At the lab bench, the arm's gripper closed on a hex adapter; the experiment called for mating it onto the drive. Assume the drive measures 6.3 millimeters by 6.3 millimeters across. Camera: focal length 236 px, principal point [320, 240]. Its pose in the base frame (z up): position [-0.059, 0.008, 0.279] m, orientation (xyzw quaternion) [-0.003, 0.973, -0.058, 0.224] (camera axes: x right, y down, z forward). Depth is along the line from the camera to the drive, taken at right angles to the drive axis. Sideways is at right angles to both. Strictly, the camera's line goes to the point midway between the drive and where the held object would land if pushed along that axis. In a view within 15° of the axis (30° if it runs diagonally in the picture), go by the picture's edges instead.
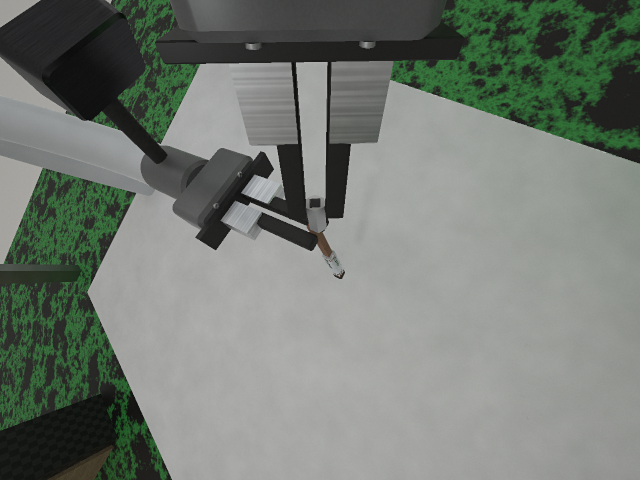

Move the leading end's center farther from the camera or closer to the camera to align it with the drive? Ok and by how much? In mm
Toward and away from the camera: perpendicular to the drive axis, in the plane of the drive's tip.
5.0 mm farther
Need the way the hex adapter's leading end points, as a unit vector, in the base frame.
[0.32, 0.38, -0.87]
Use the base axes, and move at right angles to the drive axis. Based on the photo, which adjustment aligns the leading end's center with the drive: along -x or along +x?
+x
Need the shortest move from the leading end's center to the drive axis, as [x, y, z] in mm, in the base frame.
[5.8, -2.2, 0.3]
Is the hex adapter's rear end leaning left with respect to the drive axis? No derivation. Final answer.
No
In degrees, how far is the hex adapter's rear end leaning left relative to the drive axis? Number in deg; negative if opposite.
-10
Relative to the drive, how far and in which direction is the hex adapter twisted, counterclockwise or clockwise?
It's twisted 32° counterclockwise.
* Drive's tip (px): [311, 224]
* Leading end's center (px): [318, 225]
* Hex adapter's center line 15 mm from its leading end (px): [316, 212]
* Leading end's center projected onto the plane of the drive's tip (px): [319, 227]
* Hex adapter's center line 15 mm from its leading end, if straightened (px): [312, 213]
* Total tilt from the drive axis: 10°
